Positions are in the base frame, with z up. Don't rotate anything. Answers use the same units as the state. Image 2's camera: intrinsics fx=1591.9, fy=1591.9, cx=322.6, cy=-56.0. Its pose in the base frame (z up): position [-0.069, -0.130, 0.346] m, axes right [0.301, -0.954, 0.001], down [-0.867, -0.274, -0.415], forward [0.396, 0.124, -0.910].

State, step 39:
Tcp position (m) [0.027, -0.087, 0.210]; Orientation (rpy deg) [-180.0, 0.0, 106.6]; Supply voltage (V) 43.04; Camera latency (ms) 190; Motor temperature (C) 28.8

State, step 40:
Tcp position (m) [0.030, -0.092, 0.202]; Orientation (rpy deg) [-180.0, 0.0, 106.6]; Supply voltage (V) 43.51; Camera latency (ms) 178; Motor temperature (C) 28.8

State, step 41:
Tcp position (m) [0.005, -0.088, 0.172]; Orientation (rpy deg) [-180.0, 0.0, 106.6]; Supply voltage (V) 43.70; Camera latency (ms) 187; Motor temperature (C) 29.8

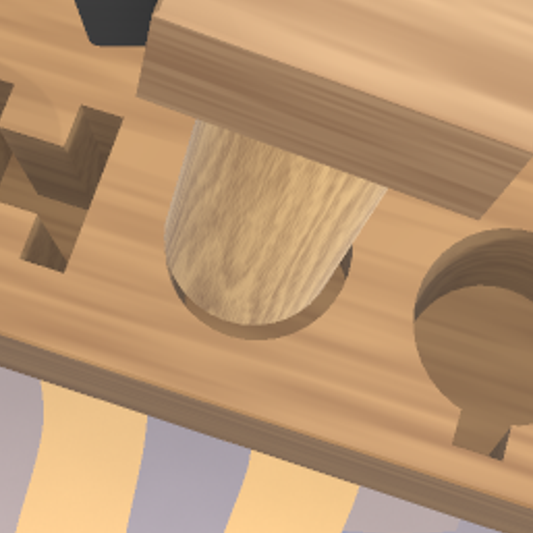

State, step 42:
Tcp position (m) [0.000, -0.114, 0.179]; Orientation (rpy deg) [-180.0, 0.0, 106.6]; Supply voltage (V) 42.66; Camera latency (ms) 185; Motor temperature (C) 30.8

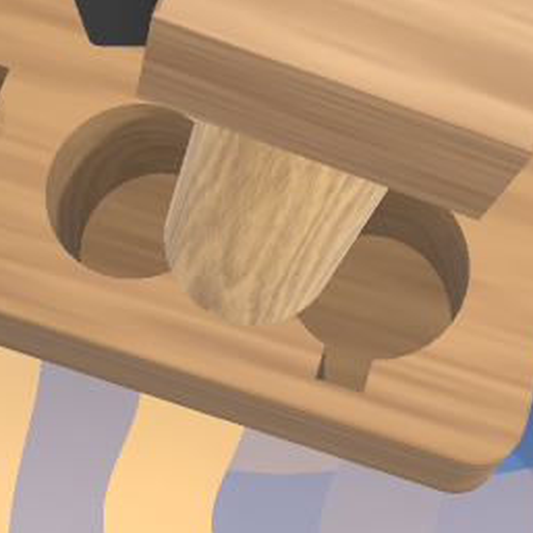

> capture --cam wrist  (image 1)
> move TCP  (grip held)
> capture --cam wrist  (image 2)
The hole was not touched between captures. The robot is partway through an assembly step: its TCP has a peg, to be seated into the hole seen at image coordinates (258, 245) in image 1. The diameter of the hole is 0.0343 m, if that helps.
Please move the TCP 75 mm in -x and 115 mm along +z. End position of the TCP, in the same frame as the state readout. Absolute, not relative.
[-0.075, -0.114, 0.294]
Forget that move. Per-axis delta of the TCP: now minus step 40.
[-0.030, -0.022, -0.023]
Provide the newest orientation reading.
[-180.0, 0.0, 106.6]
